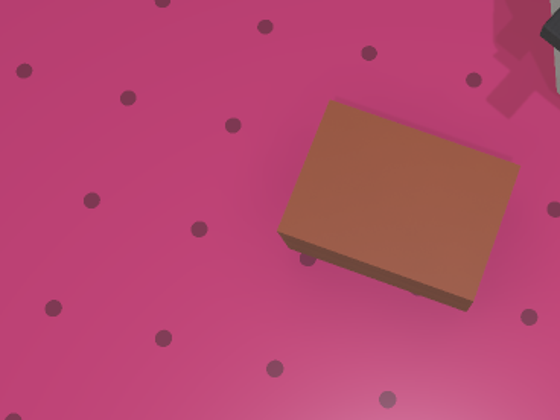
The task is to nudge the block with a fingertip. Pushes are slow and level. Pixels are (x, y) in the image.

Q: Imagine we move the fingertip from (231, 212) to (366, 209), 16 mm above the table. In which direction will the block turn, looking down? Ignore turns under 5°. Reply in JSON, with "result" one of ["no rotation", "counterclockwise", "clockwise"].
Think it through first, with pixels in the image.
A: In the image, it goes mostly right.
The center of mass is at (400, 208).
The push's line passes through the center of mass.
Pushing right, through the center of mass, slides it with almost no turn.
Answer: {"result": "no rotation"}
